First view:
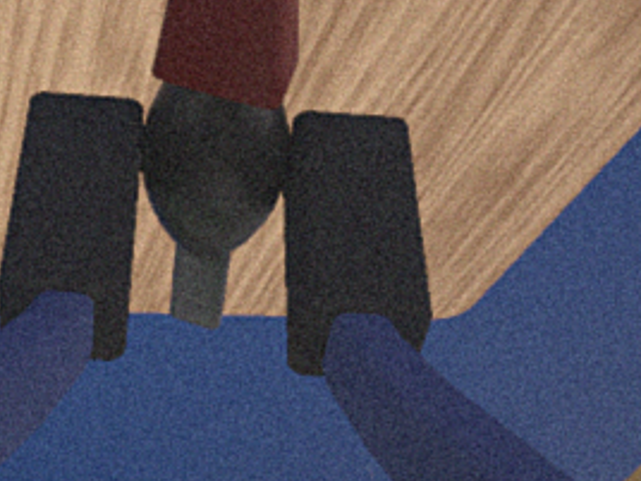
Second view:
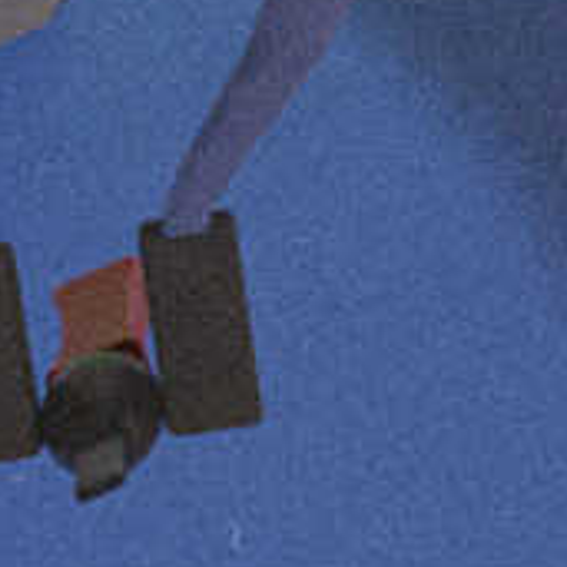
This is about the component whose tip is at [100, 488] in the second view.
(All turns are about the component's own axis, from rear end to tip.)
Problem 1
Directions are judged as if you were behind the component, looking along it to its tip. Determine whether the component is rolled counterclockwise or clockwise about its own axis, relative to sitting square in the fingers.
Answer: Clockwise
